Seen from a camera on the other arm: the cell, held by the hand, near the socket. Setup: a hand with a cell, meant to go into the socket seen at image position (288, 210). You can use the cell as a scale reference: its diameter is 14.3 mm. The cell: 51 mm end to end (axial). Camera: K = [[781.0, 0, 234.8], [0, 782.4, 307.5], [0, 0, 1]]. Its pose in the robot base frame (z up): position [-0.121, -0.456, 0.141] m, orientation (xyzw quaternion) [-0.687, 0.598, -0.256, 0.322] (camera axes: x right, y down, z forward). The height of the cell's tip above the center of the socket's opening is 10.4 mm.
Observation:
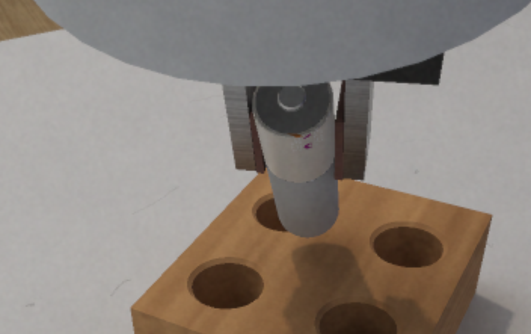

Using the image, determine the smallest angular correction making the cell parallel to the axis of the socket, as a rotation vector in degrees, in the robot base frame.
[2, 34, 0]
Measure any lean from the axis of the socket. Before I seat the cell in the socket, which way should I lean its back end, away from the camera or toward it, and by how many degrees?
Away from the camera, by 34 degrees.
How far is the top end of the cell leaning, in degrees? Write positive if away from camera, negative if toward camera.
-34°
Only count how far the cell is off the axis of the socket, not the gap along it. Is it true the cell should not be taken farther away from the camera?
No
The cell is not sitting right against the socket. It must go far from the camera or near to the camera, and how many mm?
Far from the camera, by 14.8 mm.
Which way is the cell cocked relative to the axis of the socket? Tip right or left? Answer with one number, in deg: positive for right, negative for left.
4
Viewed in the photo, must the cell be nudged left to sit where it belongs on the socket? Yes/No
Yes
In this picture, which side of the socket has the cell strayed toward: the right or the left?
It has strayed toward the right.
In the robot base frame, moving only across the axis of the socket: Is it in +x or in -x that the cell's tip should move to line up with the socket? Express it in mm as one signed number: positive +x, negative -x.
14.4
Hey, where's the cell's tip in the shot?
(308, 209)
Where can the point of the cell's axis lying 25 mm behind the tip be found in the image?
(301, 162)
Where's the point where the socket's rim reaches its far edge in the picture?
(288, 192)
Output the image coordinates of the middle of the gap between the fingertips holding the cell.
(303, 155)
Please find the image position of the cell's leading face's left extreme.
(278, 210)
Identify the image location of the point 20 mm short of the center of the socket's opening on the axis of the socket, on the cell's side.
(289, 141)
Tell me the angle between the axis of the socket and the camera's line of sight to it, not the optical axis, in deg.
56
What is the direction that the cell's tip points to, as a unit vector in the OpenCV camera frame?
[0.15, 0.26, 0.95]
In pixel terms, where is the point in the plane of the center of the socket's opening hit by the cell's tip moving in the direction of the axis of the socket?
(307, 245)
